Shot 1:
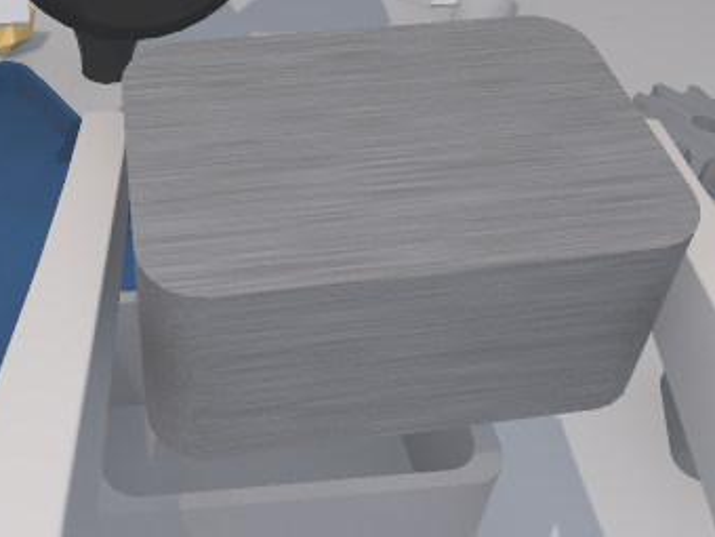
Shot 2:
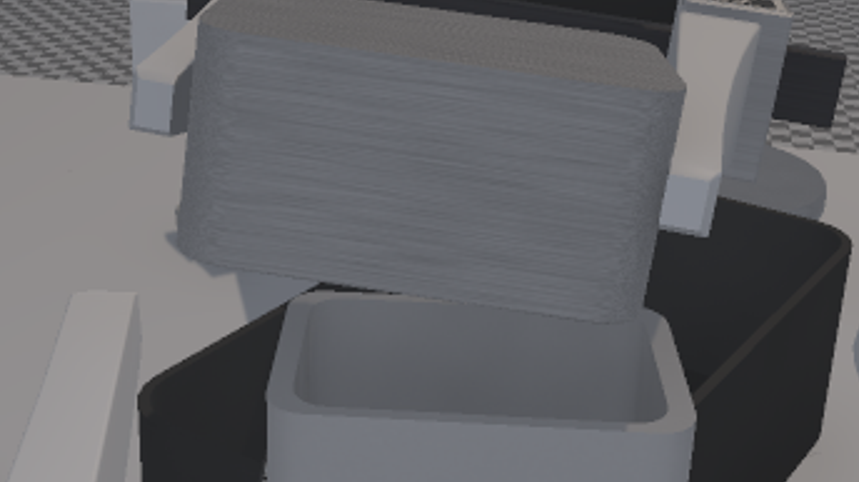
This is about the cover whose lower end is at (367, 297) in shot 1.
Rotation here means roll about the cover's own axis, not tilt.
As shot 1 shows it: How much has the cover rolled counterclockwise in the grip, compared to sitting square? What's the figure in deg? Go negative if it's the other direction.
8
